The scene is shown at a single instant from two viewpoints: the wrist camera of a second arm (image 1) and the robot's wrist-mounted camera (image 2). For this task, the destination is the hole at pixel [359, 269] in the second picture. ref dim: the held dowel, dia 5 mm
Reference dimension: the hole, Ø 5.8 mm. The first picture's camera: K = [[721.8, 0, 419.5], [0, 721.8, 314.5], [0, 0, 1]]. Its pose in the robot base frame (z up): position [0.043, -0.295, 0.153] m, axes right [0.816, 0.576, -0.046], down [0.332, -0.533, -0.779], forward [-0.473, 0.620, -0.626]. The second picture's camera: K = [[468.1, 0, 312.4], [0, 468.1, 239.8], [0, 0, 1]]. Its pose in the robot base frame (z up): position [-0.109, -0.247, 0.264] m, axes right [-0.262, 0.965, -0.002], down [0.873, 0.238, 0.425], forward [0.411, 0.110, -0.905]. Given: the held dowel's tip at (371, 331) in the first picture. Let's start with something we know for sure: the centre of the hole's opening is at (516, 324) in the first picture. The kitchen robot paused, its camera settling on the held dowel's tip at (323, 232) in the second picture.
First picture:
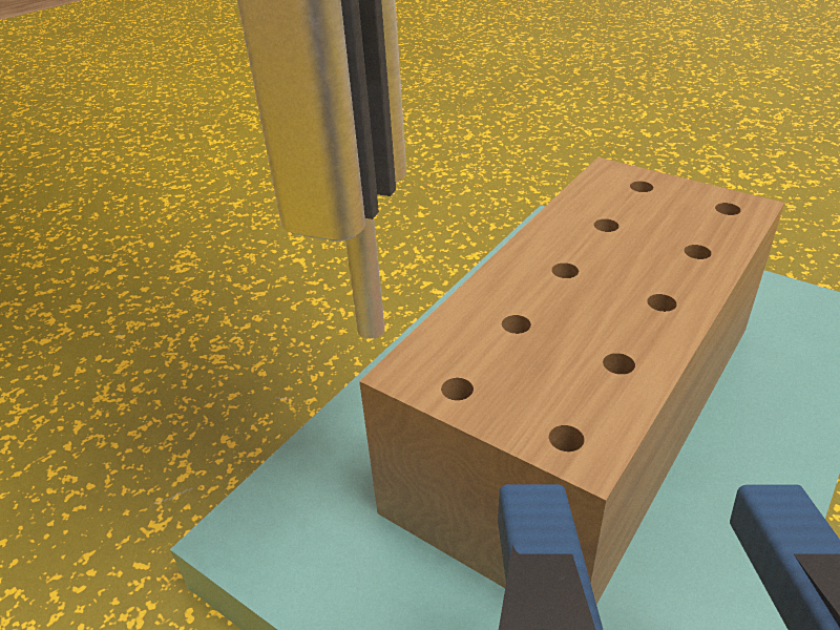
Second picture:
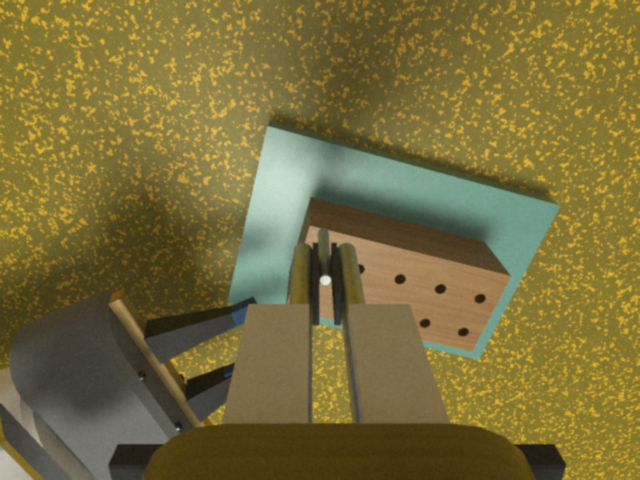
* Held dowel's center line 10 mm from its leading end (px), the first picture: (366, 287)
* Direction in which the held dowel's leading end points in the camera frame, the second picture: [0.00, -0.42, 0.91]
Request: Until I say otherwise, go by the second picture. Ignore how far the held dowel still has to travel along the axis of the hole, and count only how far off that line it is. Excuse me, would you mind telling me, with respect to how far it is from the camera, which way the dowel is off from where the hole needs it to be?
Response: Too near the camera
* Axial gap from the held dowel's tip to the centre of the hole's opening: 0.70 cm
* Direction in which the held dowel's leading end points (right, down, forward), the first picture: [0.05, 0.78, 0.62]
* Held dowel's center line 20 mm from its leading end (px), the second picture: (324, 252)
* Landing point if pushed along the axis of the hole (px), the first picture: (374, 360)
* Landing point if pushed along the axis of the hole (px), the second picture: (322, 226)
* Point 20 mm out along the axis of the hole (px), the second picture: (362, 290)
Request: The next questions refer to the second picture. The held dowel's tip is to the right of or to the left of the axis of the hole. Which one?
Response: Left
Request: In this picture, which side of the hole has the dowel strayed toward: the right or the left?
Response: It has strayed toward the left.
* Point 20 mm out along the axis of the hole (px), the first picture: (520, 238)
